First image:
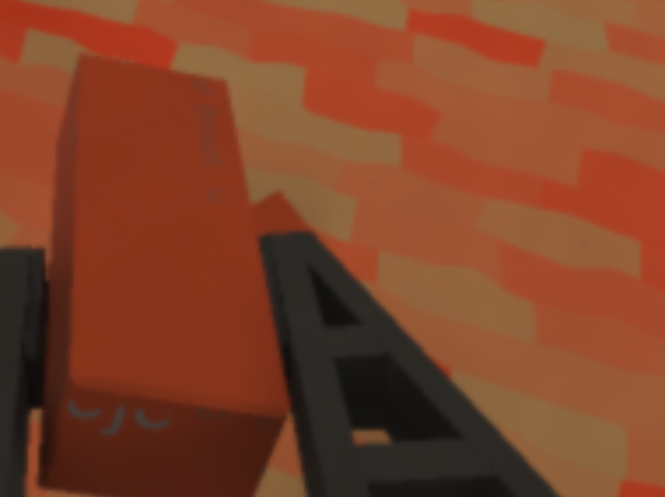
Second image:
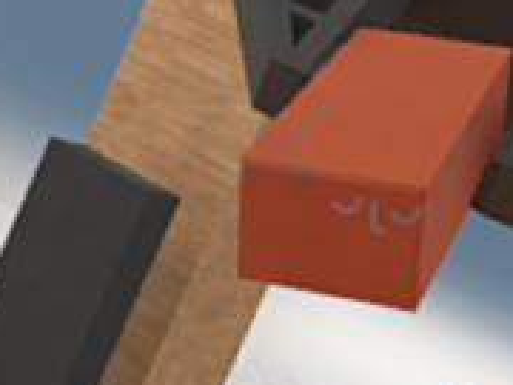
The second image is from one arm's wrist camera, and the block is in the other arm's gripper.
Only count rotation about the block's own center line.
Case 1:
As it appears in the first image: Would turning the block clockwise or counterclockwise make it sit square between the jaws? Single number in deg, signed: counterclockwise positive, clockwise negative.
+16
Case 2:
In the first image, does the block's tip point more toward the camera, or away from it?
away
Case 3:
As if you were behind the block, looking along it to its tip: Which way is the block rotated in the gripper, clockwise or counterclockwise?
clockwise
